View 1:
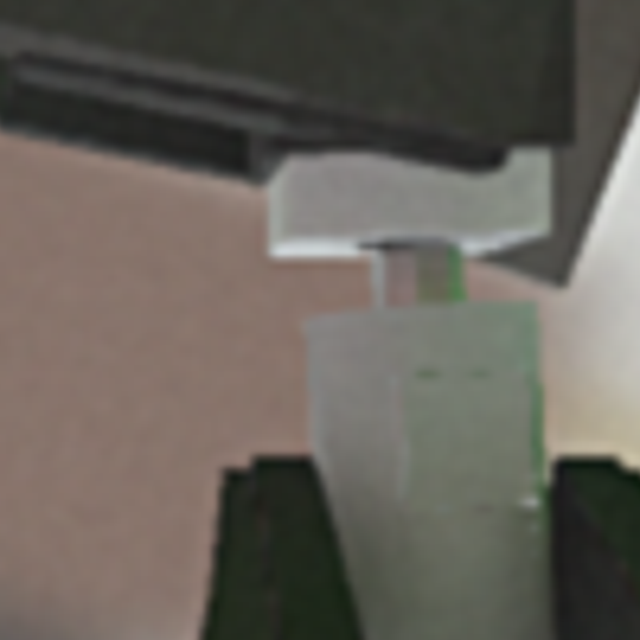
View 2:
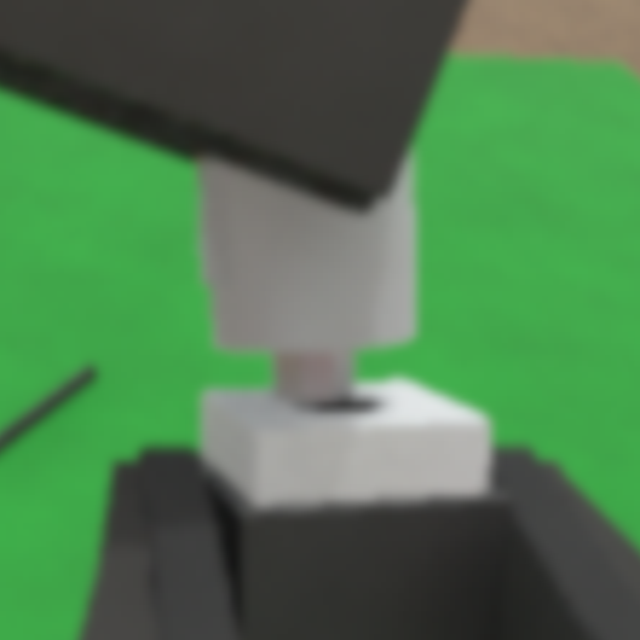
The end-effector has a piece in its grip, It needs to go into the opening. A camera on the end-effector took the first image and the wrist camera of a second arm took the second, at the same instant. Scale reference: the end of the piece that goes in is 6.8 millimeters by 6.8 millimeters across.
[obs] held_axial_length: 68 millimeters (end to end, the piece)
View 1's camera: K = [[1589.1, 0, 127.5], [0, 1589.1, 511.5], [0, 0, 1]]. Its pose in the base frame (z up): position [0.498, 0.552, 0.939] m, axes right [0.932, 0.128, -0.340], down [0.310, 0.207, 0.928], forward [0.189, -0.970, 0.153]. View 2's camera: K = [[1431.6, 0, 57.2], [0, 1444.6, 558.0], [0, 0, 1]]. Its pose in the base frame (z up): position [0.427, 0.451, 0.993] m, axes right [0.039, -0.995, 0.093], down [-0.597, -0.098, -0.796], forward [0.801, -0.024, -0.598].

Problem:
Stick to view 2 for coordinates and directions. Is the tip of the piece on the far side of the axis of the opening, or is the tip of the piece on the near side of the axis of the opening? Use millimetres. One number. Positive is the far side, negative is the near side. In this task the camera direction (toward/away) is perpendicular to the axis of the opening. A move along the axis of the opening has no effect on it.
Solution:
0.5
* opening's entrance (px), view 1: (399, 244)
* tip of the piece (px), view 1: (416, 249)
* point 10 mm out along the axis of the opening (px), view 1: (400, 367)
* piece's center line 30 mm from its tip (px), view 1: (436, 617)
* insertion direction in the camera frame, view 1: [-0.03, -1.00, -0.09]
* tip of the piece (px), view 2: (313, 397)
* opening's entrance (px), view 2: (337, 404)
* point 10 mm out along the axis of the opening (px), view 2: (340, 288)
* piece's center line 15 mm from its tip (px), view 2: (309, 221)
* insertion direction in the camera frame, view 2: [0.03, 0.96, 0.28]
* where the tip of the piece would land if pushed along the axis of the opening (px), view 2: (313, 403)
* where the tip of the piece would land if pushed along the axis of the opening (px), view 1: (416, 242)
